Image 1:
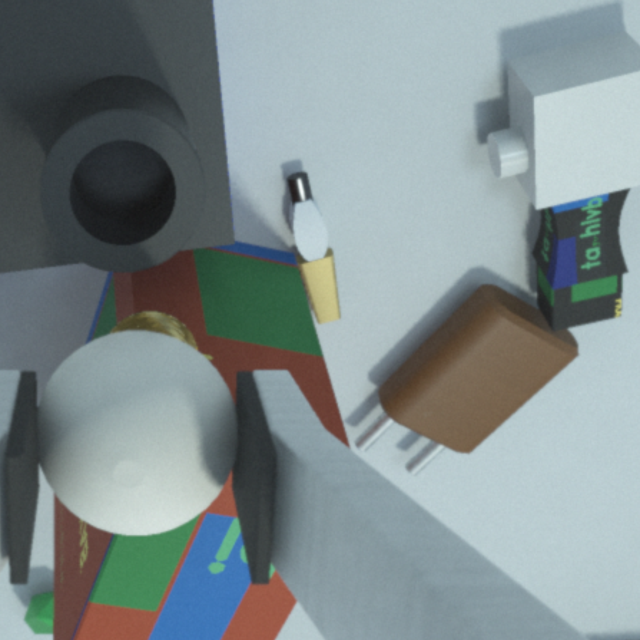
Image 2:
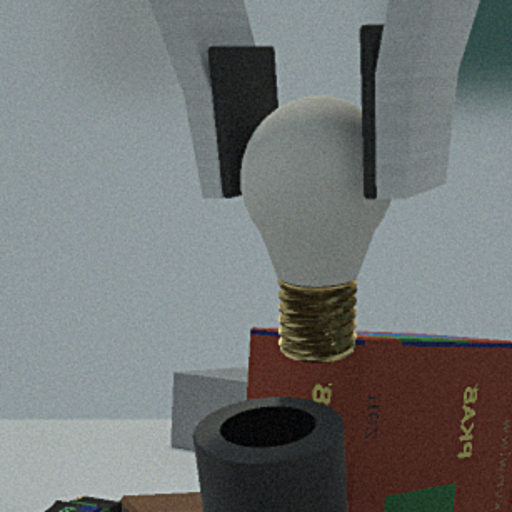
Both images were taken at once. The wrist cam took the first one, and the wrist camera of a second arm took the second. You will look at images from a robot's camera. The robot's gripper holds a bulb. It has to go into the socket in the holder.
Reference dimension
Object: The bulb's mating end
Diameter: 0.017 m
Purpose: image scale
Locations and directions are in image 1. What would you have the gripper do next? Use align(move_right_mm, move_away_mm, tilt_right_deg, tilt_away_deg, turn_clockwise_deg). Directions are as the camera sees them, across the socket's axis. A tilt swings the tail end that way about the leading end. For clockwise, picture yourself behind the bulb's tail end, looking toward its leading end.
align(-3.0, -27.6, 5, 3, 0)
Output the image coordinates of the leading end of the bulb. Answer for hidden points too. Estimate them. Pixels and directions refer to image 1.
(150, 354)
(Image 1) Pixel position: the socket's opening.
(122, 193)
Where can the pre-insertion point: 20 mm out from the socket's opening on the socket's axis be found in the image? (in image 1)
(123, 224)
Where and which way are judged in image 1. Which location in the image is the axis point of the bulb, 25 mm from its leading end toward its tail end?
(141, 406)
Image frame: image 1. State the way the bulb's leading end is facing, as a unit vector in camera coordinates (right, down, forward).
[0.09, -0.33, 0.94]
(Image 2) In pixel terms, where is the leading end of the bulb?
(317, 348)
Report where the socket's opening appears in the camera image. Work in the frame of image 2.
(267, 425)
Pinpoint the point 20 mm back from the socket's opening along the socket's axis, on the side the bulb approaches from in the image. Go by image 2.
(258, 324)
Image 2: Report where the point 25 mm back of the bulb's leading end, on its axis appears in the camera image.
(317, 234)
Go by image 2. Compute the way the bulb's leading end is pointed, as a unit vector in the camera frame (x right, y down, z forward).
[0.04, 0.87, 0.49]
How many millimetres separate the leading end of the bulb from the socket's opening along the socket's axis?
5.9 mm
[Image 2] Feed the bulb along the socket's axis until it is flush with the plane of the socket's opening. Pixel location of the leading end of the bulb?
(318, 373)
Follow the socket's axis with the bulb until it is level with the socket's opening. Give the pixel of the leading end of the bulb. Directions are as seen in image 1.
(149, 342)
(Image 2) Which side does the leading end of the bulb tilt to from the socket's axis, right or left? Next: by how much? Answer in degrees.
Left, 3 deg
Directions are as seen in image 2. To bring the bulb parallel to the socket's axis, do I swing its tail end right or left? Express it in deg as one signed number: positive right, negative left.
-3
